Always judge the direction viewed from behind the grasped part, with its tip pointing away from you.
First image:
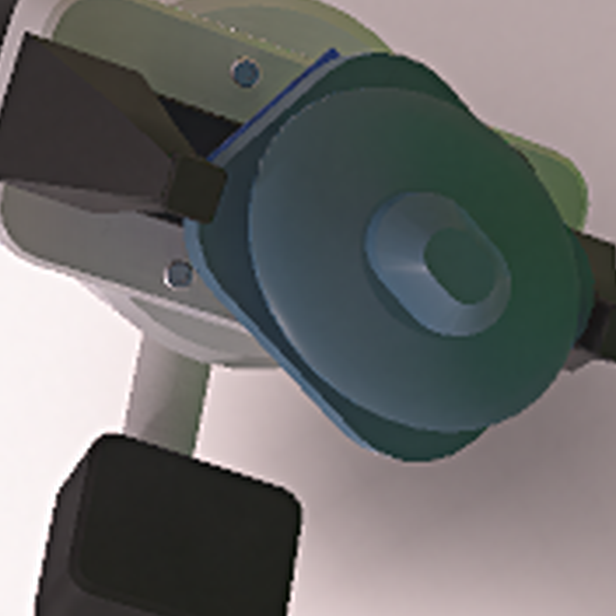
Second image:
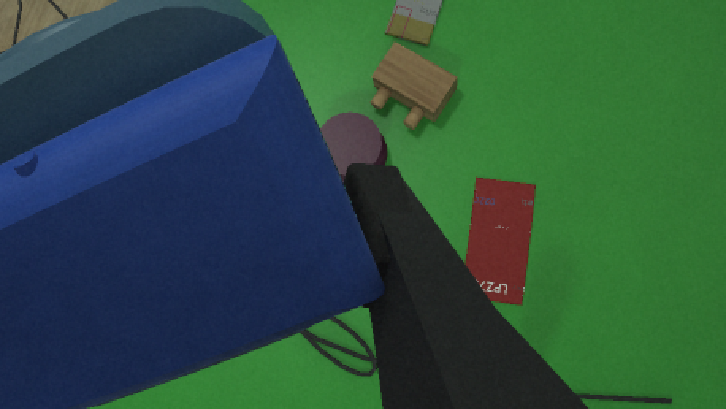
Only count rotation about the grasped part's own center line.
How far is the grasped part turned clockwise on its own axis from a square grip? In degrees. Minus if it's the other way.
-30
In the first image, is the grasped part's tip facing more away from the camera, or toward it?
toward
